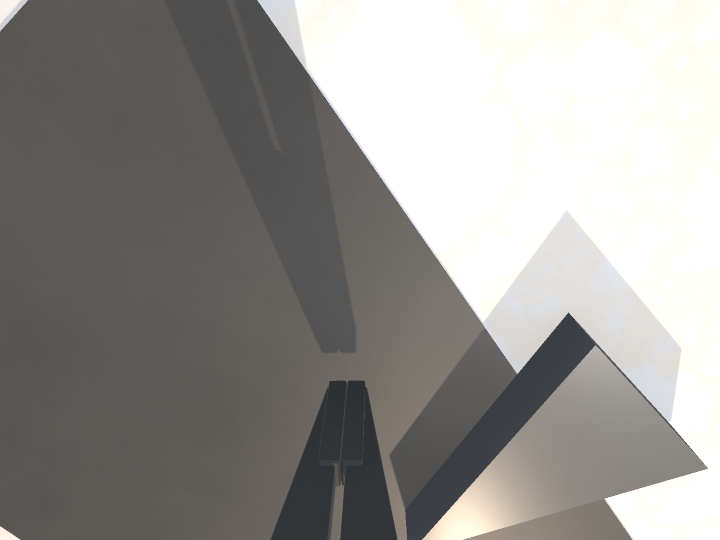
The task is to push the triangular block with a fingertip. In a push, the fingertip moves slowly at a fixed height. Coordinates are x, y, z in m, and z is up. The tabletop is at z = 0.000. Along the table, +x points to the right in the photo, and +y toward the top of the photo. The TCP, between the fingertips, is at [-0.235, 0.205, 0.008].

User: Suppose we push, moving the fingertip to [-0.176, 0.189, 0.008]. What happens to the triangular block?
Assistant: It slides along with almost no turn.
